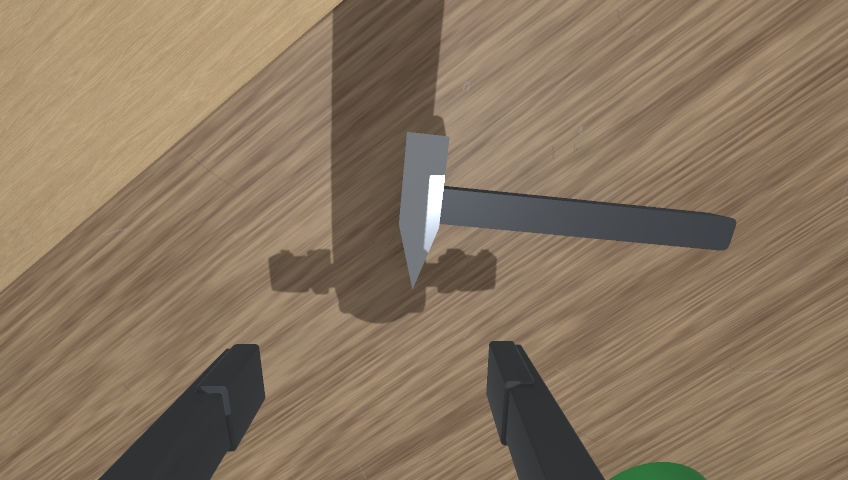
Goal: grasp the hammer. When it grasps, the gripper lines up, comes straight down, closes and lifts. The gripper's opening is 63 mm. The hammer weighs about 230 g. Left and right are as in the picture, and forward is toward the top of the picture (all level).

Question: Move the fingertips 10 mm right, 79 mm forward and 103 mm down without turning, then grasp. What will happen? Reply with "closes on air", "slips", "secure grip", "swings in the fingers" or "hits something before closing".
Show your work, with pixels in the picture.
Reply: Open fingertips: (348, 107) and (473, 108)
Their height above the table: 6 mm
Way in: clear.
Between the pads: nothing. They close 4 mm to the side of it.
Answer: closes on air
